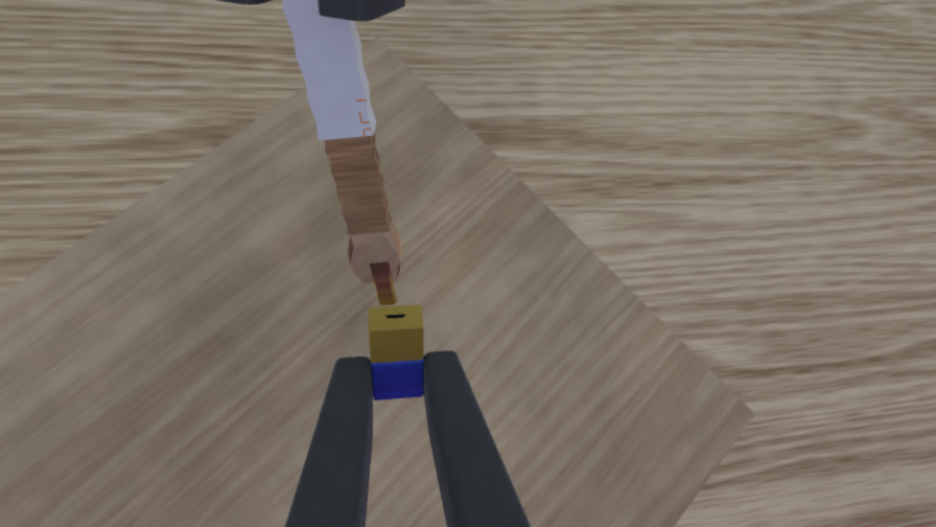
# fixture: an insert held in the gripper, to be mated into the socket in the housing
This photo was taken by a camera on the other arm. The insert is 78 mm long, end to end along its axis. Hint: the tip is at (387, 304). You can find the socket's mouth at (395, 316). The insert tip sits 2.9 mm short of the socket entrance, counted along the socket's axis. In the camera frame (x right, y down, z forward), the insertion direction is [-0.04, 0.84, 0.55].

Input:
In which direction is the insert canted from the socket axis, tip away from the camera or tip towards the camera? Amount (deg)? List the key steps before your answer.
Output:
If it were straight, the insert would be seen about 53° from end-on
It's seen about 48° from end-on
Its rear end leans 53 - 48 = 5° towards the camera, so its tip points away from the camera
Answer: Away, 5°

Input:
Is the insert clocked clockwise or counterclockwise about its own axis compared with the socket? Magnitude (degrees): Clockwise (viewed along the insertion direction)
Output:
Clockwise, 6°

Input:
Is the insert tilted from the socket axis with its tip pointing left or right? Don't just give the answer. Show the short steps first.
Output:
Tip at (387, 304)
50 mm back along its center line: (341, 101)
If it were straight, that would be at (378, 90)
The difference has a component of 36.8 px left
At about 5.55 px/mm, that's 36.8 / 5.55 = 6.6 mm
Its rear end leans asin(6.6 / 50) = 8° that way, so its tip points right
Answer: Right

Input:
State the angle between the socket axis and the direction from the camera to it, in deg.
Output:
51°

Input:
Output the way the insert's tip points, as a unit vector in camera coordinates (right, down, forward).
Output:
[0.08, 0.77, 0.63]

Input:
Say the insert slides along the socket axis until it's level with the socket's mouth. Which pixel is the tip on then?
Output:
(388, 313)
